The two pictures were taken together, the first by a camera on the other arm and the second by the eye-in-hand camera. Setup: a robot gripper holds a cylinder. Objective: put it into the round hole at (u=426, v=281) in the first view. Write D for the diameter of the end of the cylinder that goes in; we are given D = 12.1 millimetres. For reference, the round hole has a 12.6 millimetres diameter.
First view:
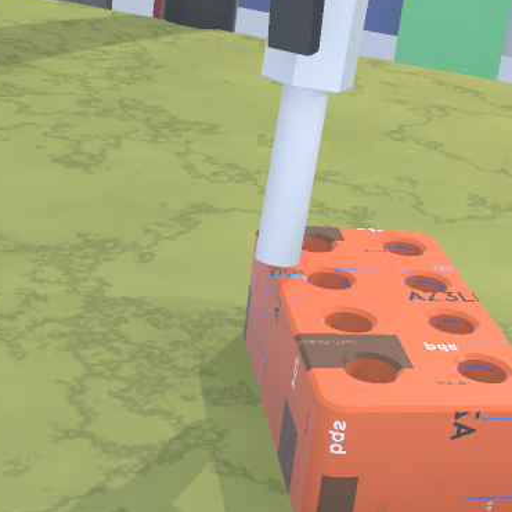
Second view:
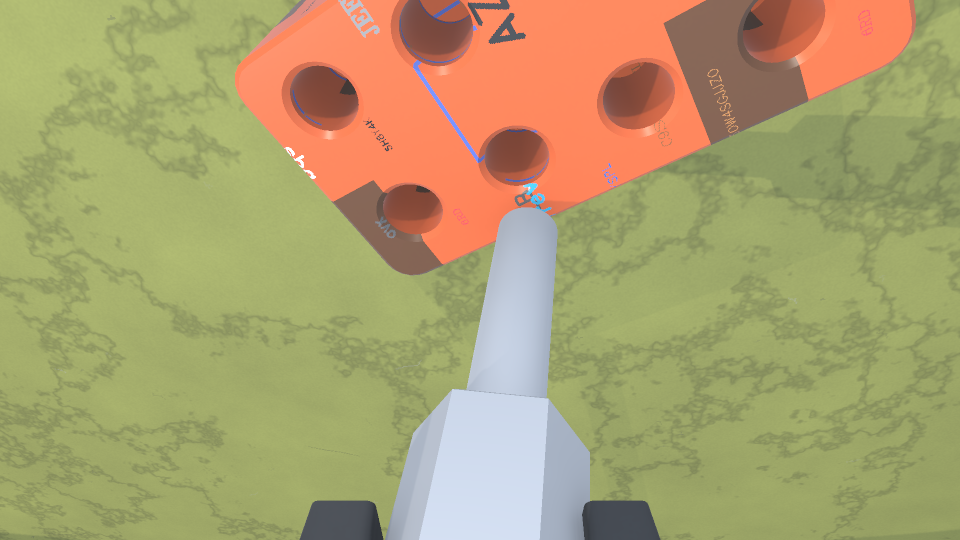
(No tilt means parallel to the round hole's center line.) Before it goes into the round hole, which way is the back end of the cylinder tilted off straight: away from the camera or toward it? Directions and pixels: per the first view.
The back end is tilted 5° away from the camera.

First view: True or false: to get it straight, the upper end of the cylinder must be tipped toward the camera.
True

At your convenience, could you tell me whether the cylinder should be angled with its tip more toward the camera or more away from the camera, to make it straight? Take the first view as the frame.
Away

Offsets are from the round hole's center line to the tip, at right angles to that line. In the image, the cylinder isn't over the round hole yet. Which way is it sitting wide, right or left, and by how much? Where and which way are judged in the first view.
Left, 42 mm

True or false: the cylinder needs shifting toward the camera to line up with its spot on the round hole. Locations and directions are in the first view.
False

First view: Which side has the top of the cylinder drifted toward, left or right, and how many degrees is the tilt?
Right, 2°
